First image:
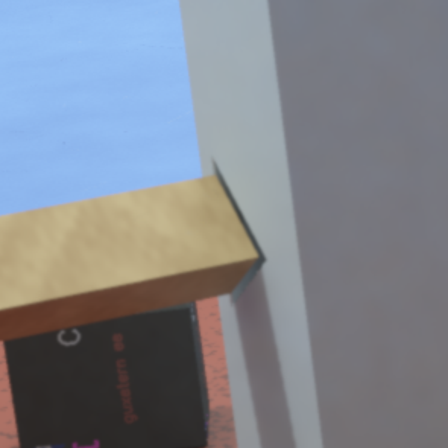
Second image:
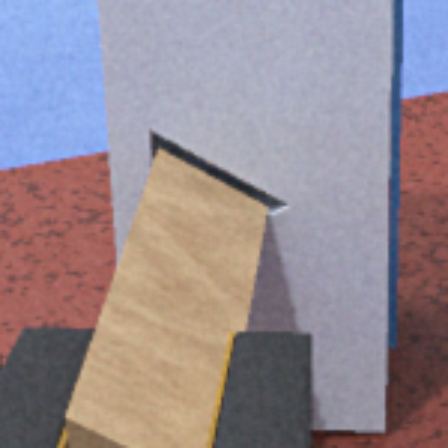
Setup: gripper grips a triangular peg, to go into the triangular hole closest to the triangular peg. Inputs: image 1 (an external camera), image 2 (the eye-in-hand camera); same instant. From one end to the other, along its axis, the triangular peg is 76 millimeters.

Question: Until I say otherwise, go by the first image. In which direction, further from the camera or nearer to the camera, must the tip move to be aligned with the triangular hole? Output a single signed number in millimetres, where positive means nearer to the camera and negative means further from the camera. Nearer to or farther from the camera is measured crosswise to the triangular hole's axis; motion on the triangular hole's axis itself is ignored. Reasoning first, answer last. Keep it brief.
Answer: The first image: tip at [234, 241], triangular hole at [236, 240]
The second image: tip at [197, 205], triangular hole at [199, 203]
Let g be the gap along the axis, d the offset away from the first image's camera, and s the offset downward in the first image
s ≈ 0.1 mm
In the first image it looks 0.2 mm out along the axis: 0.96 g + 0.28 d = 0.2
In the second image it looks -0.3 mm across the axis (right is positive): -0.86 d + 0.52 s = -0.3
Solving: g = 0.1 mm, d = 0.4 mm
Final answer: 0.4
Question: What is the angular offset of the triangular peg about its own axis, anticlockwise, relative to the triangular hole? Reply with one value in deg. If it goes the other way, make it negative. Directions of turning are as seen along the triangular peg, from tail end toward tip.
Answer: 0
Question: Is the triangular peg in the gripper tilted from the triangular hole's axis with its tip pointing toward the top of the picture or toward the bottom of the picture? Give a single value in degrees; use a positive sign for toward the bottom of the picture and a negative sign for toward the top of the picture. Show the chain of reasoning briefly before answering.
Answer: Tip at [234, 241]
30 mm back along its center line: [43, 280]
If it were straight, that would be at [43, 280]
The difference has a component of 0.0 px toward the bottom of the picture
At about 6.75 px/mm, that's 0.0 / 6.75 = 0.0 mm
Its tail end leans asin(0.0 / 30) = 0° that way
Final answer: 0
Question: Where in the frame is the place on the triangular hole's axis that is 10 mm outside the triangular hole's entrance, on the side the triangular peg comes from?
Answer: [173, 253]
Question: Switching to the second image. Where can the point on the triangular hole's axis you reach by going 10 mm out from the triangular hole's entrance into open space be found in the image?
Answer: [191, 232]
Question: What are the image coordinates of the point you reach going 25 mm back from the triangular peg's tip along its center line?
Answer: [176, 280]
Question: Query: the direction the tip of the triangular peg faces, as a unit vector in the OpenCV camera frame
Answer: [-0.02, -0.49, 0.87]
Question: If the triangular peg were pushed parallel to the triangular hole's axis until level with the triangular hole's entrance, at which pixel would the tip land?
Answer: [197, 205]
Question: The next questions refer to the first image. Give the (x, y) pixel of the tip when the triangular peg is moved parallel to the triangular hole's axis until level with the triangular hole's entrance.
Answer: [235, 241]
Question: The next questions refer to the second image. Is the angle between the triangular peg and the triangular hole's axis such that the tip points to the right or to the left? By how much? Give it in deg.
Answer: 0 deg
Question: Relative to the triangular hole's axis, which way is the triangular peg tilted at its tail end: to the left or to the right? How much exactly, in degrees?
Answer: 0 deg
